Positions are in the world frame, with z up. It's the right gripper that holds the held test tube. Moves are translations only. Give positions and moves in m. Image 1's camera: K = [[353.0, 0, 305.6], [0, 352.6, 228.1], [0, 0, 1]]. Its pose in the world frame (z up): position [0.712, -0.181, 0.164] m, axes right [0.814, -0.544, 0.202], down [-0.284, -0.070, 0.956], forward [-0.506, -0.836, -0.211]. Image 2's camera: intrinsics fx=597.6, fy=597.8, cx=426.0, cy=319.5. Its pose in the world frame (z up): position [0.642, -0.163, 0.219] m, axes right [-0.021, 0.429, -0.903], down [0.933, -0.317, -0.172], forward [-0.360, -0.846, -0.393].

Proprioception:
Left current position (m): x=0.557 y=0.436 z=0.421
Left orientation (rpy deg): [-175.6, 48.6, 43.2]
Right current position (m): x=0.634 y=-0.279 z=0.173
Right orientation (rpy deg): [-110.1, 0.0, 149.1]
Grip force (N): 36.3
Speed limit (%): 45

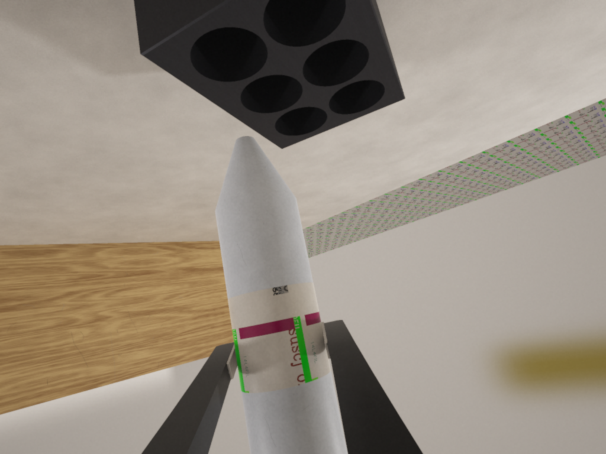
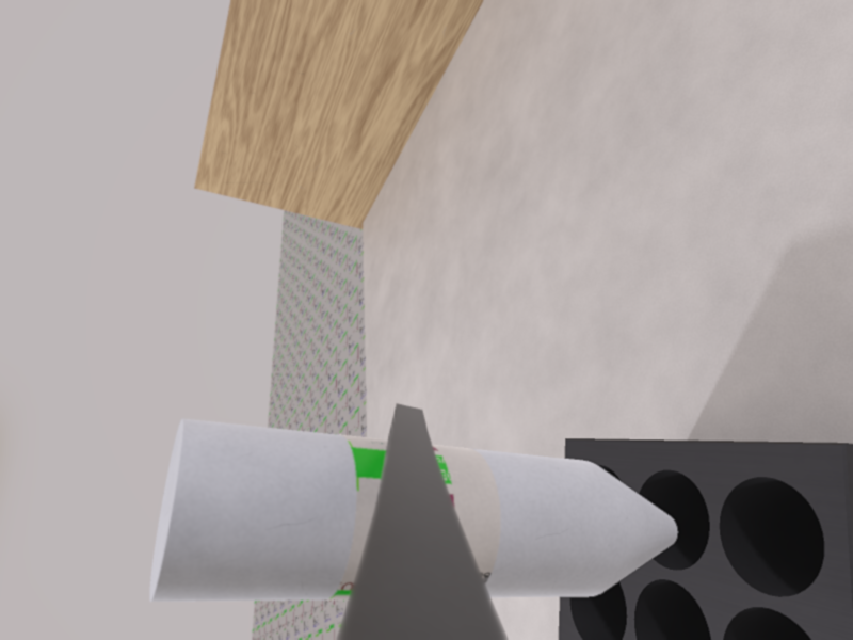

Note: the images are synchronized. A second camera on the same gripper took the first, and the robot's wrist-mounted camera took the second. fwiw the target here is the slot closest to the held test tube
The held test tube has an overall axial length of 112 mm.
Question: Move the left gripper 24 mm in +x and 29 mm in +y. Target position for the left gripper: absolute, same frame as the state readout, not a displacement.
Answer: x=0.581 y=0.465 z=0.421
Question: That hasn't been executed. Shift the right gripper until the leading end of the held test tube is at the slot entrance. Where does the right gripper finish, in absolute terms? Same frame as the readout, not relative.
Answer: x=0.634 y=-0.279 z=0.137
